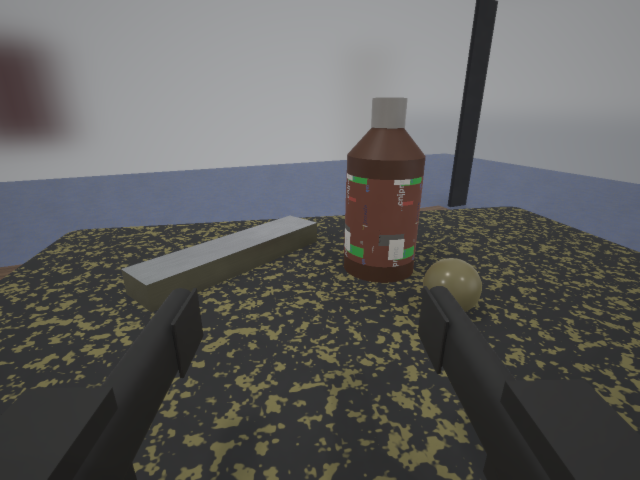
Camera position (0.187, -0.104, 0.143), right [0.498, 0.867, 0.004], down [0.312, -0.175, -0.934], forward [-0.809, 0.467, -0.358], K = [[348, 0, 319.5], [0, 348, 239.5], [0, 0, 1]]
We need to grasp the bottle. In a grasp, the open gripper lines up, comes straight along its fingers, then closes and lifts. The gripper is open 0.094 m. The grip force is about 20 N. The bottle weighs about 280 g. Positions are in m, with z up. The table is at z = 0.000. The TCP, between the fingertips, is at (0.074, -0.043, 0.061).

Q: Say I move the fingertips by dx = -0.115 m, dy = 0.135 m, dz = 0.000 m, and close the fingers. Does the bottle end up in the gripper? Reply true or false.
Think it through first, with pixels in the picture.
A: Open fingertips: (329, 207) and (436, 206)
Their height above the table: 0.061 m
Way in: clear.
The fingers overlap it by 0.025 m from their tips.
Width at the pads: 0.062 m
Once gripped, the pads press on it about 15° from head-on.
Weight: about 280 g
Center of mass: (382, 204)
The pads can hold that.
Answer: true
